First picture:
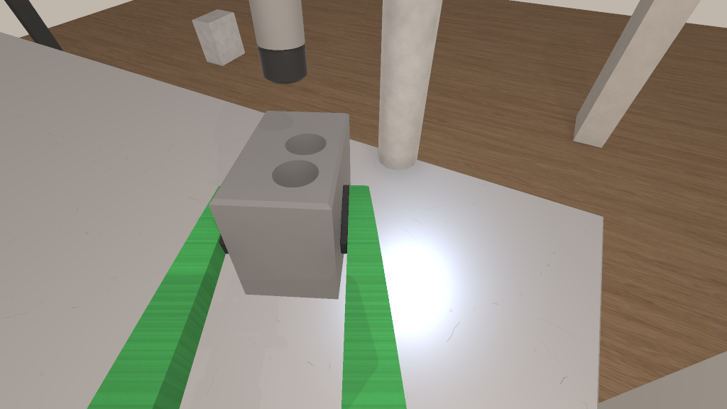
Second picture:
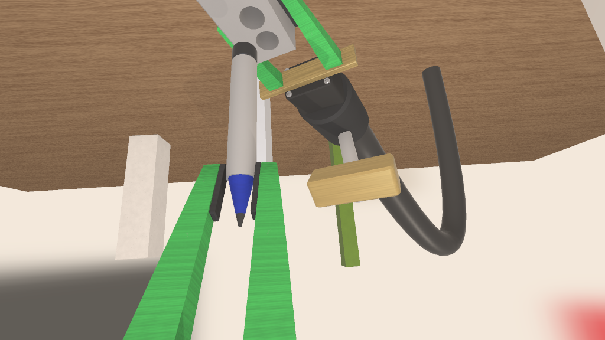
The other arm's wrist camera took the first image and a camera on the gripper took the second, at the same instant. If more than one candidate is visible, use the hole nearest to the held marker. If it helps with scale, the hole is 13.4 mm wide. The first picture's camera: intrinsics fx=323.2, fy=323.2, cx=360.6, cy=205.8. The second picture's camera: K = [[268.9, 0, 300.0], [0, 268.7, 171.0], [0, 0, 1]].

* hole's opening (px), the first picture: (305, 143)
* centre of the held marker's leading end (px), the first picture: (286, 76)
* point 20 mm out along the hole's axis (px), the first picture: (298, 82)
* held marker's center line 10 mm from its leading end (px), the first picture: (280, 38)
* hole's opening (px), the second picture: (252, 18)
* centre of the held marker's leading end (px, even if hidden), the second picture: (244, 50)
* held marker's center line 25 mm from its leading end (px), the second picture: (243, 90)
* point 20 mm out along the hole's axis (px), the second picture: (251, 46)
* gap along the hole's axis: 21 mm
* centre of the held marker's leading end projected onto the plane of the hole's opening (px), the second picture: (246, 20)
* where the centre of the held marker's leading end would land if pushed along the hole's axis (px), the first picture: (295, 142)

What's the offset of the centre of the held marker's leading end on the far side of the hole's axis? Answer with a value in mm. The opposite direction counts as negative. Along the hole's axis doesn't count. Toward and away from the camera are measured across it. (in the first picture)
1

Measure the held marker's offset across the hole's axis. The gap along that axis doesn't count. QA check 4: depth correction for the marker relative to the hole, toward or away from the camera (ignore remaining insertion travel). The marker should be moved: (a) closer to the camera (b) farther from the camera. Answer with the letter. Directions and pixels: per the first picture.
a

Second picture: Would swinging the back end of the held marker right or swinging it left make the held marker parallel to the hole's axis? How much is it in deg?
1° left
